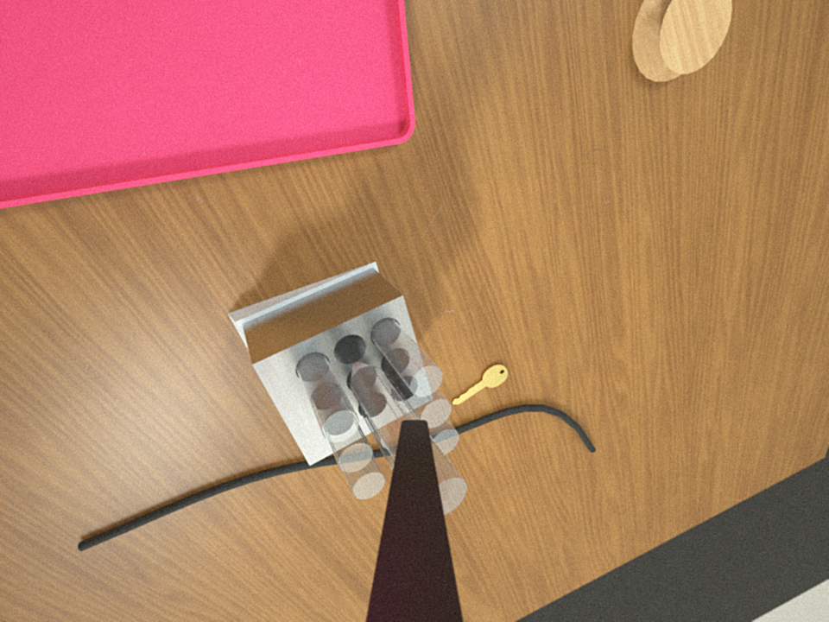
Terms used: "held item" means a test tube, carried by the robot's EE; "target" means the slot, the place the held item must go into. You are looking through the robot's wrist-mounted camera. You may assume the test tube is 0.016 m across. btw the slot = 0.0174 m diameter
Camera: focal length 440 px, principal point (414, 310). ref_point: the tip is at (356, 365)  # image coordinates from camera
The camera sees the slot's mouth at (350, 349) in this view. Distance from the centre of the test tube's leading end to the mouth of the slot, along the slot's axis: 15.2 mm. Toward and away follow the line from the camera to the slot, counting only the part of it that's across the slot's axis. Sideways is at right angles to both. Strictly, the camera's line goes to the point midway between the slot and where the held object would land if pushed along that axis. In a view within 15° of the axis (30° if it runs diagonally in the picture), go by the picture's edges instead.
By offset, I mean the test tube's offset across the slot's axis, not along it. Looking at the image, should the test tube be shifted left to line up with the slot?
No
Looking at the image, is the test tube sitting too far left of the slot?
Yes
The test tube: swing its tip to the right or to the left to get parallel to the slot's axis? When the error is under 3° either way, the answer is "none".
none
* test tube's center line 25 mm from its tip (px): (375, 393)
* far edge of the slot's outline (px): (357, 360)
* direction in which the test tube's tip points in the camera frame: [-0.44, -0.39, 0.81]
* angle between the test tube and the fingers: 26°
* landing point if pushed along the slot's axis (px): (347, 350)
